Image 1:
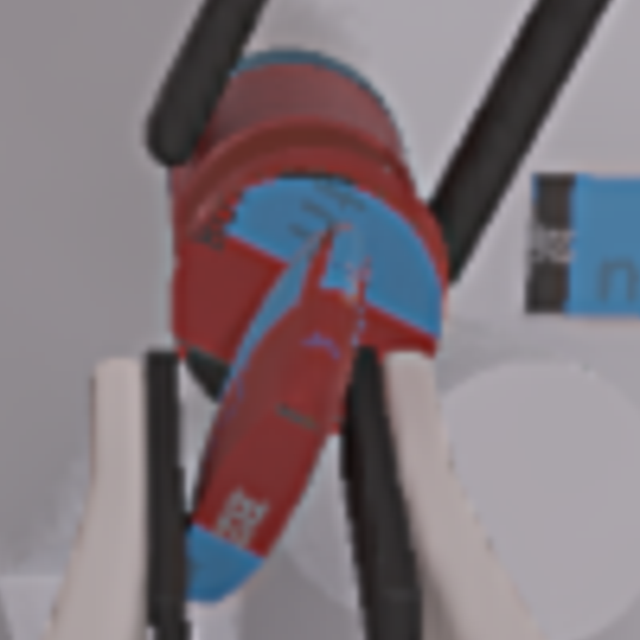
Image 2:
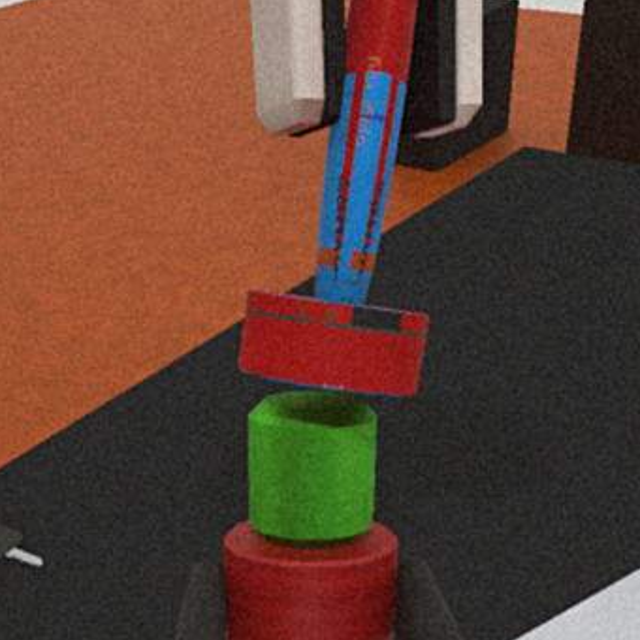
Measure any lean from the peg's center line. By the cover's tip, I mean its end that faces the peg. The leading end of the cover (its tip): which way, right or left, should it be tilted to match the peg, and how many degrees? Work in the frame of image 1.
Left, 9°
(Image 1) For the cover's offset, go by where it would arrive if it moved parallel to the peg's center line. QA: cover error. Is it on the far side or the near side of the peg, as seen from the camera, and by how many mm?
Near side, 4 mm
